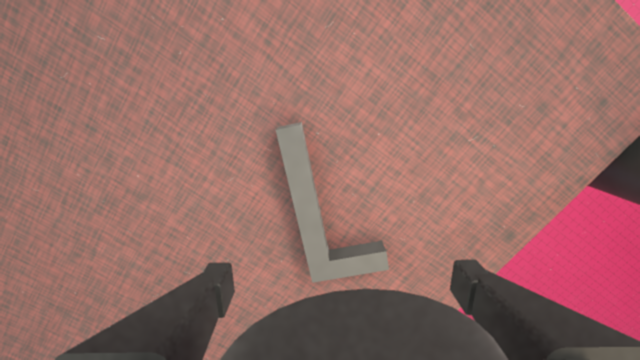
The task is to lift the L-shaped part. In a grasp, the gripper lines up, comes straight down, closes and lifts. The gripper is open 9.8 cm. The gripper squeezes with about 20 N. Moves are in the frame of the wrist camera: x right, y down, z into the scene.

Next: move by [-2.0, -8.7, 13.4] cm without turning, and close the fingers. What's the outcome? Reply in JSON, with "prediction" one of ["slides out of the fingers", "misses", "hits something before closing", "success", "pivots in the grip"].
{"prediction": "success"}
